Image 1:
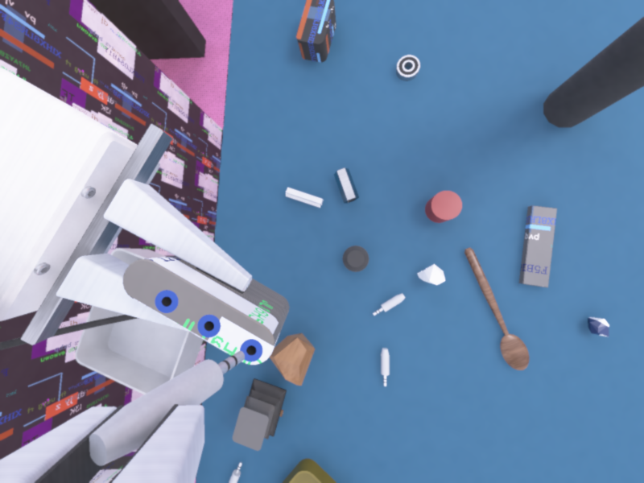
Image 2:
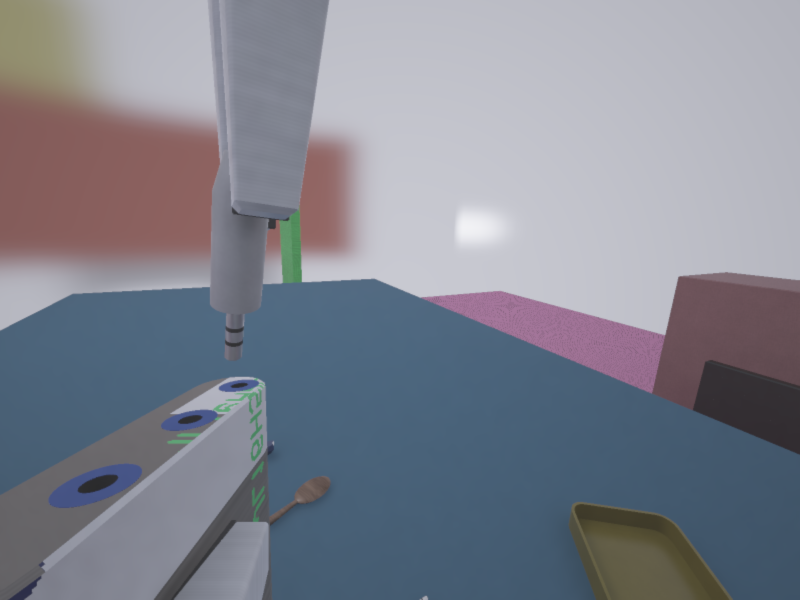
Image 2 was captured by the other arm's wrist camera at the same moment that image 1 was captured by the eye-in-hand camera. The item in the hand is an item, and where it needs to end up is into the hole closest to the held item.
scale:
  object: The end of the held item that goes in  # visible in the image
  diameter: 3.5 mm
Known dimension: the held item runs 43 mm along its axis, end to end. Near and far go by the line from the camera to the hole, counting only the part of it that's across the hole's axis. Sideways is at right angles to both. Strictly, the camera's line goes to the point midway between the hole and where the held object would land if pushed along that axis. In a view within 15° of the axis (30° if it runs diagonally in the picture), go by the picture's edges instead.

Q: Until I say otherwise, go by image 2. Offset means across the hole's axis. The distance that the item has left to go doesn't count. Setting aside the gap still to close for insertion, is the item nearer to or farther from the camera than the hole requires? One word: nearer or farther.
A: nearer
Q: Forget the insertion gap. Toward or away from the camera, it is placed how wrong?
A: Too much toward the camera
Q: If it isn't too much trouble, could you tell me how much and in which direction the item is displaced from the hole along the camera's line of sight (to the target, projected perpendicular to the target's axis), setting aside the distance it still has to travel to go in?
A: 1.7 mm toward the camera
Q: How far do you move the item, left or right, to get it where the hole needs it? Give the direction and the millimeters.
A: 1.0 mm right
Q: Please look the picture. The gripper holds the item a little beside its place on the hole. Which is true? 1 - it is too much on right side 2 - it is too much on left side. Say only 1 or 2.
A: 2
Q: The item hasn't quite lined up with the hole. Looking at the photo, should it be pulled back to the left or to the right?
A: It should be pulled back to the right.
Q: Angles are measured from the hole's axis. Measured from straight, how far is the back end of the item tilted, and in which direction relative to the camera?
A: 23.5°, toward the camera
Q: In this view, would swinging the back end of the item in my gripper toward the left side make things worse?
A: No
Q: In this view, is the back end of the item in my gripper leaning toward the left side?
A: No
